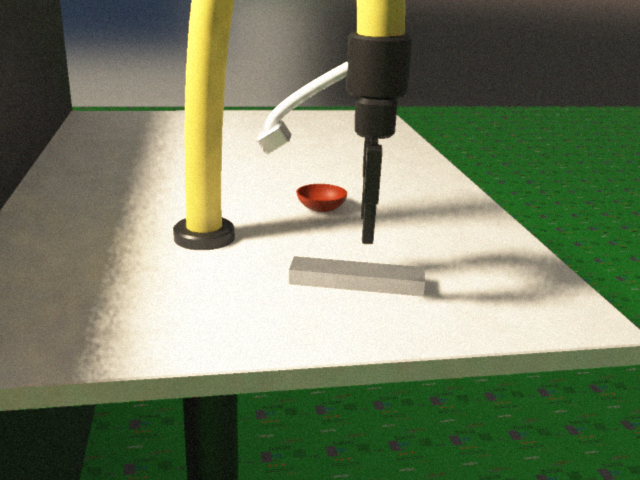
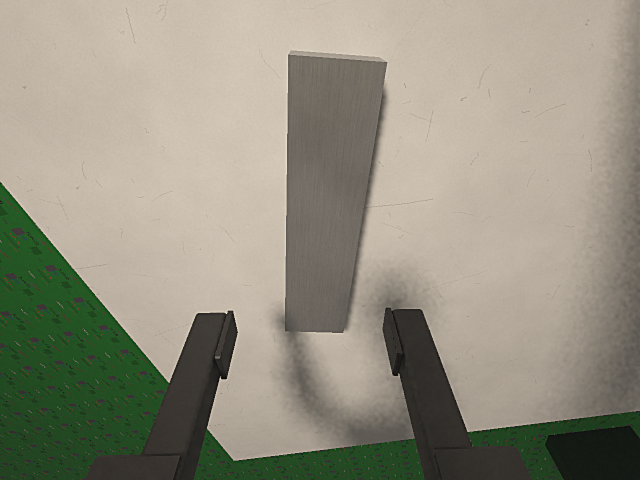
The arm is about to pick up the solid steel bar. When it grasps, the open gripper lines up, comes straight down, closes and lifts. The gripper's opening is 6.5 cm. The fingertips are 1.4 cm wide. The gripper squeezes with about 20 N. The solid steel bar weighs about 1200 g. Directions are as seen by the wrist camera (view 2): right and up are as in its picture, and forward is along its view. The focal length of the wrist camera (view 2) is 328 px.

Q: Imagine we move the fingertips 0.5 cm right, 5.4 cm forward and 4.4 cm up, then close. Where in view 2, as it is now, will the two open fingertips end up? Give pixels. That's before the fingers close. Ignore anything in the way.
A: [267, 226] and [374, 224]

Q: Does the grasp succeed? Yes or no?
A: Yes
